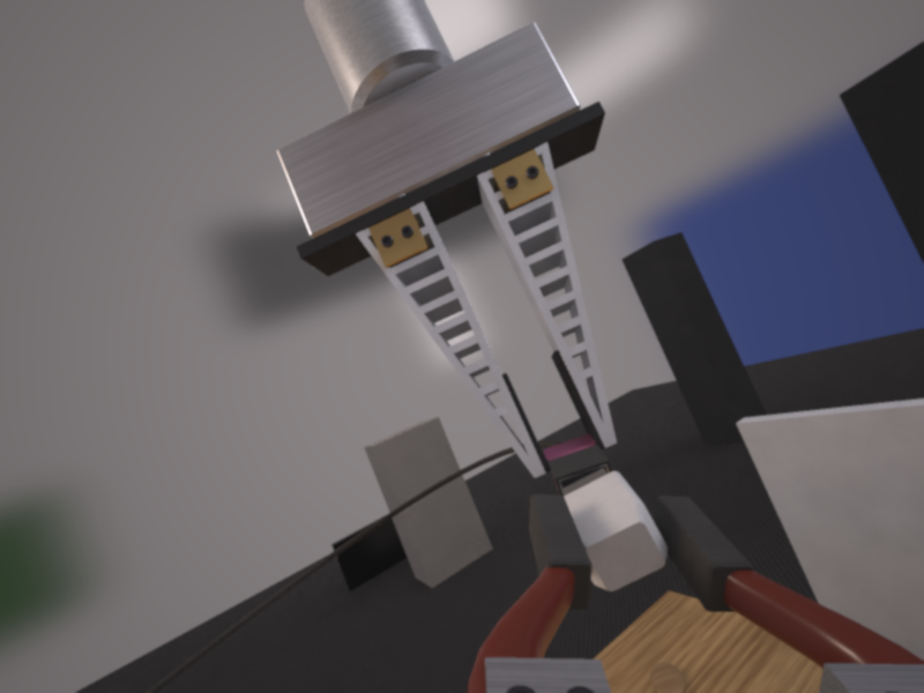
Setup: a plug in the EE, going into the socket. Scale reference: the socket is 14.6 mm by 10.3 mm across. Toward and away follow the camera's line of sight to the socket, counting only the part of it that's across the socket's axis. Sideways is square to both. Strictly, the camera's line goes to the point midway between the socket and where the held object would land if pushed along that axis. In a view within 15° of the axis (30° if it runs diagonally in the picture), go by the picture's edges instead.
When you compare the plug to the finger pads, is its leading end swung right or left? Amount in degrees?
Right, 3°
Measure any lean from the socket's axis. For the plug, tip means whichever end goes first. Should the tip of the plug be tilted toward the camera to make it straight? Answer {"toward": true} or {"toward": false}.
{"toward": true}
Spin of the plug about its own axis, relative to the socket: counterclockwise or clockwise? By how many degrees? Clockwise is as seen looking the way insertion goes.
Counterclockwise, 9°
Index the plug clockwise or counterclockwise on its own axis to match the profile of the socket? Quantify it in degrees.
Clockwise, 9°
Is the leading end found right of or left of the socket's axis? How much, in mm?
0.0 mm
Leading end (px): [590, 492]
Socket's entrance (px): [587, 488]
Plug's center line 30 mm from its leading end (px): [616, 541]
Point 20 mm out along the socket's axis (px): [607, 524]
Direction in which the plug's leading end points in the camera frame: [0.06, -0.08, 0.99]
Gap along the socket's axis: 2.7 mm
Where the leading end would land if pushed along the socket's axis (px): [587, 487]
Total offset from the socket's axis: 0.1 mm
